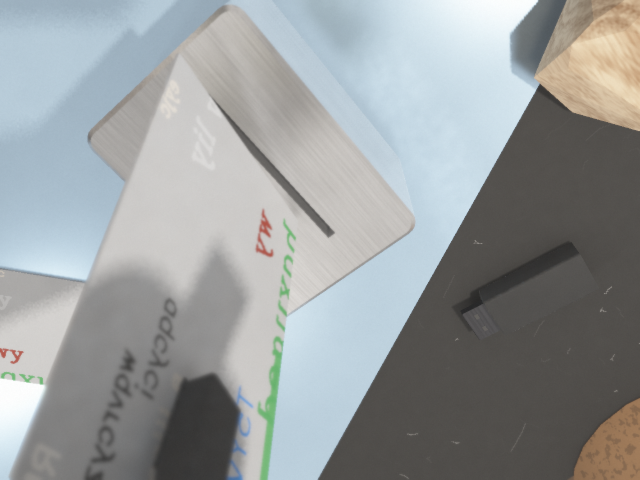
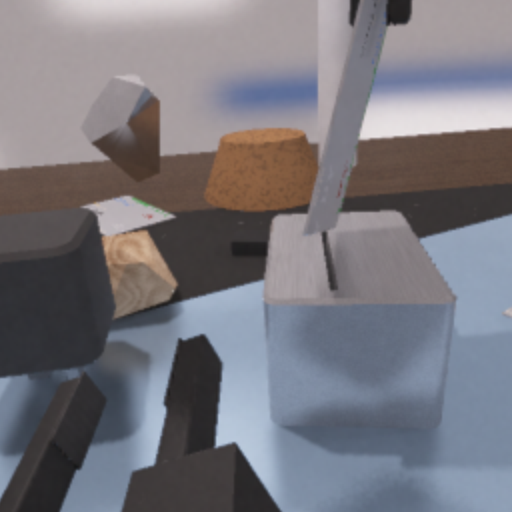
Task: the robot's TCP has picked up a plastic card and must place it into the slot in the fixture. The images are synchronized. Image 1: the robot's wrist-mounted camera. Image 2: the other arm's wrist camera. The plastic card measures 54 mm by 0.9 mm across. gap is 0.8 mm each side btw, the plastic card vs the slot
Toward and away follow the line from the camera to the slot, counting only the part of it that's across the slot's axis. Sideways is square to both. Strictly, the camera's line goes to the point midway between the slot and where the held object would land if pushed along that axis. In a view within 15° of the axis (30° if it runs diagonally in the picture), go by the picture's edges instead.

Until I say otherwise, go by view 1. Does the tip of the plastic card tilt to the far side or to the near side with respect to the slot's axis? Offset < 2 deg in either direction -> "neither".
near side

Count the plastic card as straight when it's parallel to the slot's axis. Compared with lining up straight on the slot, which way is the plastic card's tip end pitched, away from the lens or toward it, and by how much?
Toward the lens, 20.5°

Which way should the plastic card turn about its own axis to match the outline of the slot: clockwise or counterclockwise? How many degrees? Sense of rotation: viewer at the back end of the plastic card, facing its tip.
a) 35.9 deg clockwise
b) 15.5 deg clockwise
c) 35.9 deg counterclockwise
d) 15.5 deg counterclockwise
d

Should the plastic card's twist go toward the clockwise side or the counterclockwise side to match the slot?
counterclockwise

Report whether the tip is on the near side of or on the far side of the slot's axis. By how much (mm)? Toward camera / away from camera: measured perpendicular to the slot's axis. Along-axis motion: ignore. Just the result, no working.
5.3 mm to the near side

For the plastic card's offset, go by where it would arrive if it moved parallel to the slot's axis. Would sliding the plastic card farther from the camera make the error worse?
No
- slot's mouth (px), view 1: (263, 160)
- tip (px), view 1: (244, 147)
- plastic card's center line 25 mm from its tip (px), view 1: (227, 226)
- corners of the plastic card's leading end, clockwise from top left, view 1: (179, 59), (183, 57), (295, 216), (292, 217)
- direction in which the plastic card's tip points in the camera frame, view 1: [0.06, -0.75, 0.65]
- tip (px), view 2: (322, 231)
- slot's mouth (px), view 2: (327, 251)
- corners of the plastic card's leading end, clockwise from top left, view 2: (303, 235), (333, 227), (335, 228), (306, 236)
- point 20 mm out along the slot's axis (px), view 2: (327, 194)
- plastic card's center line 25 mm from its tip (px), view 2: (341, 153)
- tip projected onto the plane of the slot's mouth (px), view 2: (322, 260)
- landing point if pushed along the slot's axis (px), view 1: (250, 133)

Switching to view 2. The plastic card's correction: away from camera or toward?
Away from the camera.

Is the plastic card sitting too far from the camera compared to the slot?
No
